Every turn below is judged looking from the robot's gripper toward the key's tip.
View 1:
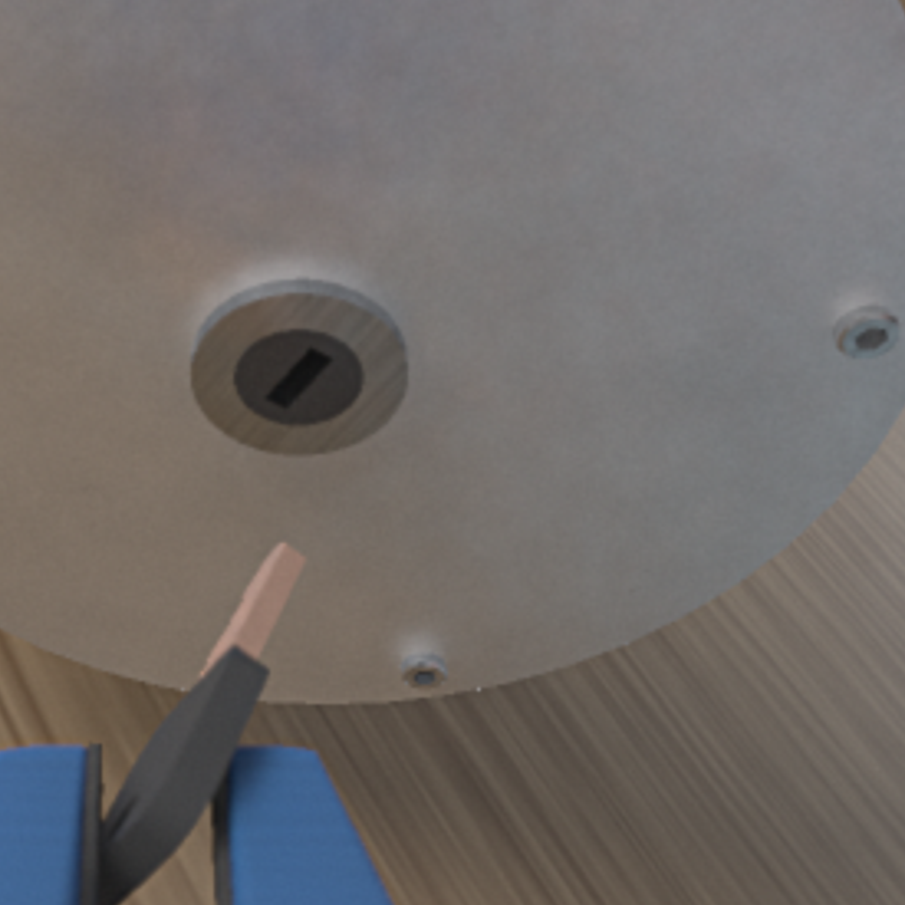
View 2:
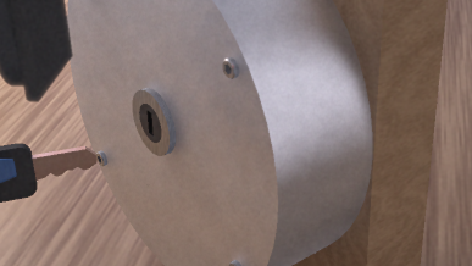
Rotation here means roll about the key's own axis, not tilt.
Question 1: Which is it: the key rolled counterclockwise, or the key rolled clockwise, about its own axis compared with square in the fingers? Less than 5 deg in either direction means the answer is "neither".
Clockwise
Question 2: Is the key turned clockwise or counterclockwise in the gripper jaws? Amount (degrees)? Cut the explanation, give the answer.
Clockwise, 28.1 deg
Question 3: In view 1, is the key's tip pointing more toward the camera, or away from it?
Away
